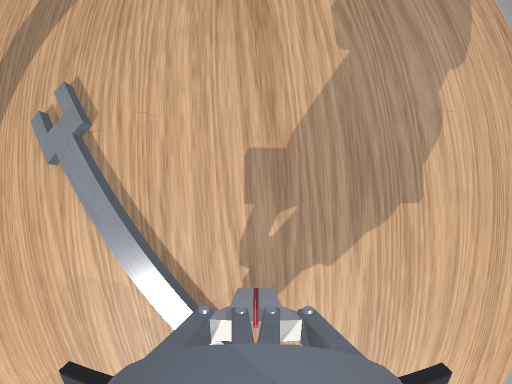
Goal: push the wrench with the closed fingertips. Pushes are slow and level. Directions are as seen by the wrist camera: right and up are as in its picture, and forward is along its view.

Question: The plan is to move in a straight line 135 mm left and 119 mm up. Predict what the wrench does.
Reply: It slides, and turns counterclockwise by about 10° (seen from above).
